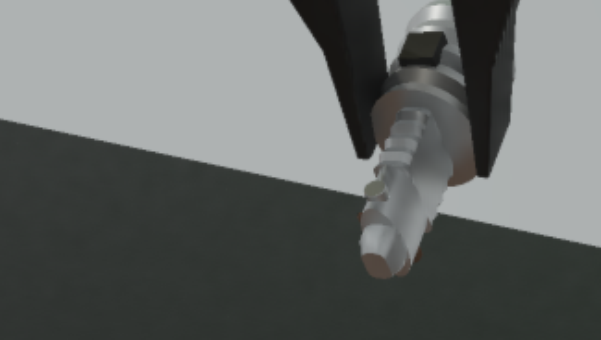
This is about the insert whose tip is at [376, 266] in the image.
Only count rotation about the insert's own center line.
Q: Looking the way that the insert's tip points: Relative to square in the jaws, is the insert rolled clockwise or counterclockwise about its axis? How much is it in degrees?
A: 11.5° clockwise
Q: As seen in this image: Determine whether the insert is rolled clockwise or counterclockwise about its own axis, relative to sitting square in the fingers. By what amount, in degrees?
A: 11.5° counterclockwise
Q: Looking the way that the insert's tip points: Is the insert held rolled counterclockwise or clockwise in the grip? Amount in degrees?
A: 11.5° clockwise
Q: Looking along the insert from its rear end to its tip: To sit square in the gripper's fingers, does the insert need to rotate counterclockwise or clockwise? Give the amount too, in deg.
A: 11.5° counterclockwise
